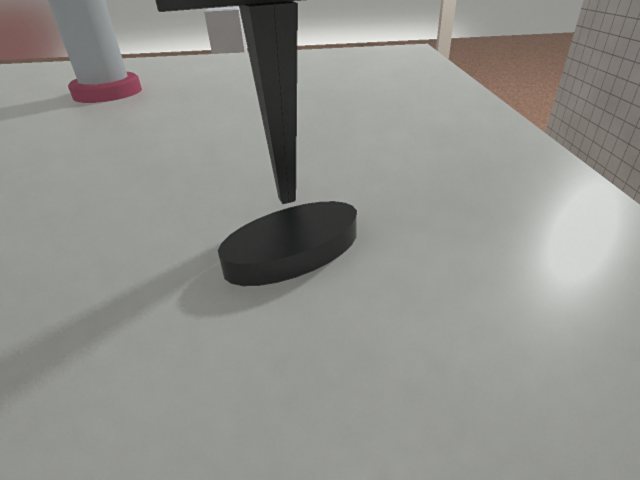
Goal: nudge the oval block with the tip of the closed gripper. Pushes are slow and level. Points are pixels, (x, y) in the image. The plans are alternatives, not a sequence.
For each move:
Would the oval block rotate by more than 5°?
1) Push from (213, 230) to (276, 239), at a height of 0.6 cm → No
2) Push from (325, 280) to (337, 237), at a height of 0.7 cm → Yes
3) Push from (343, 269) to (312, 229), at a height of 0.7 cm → Yes
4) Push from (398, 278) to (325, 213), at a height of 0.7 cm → Yes
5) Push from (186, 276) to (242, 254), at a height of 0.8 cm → No
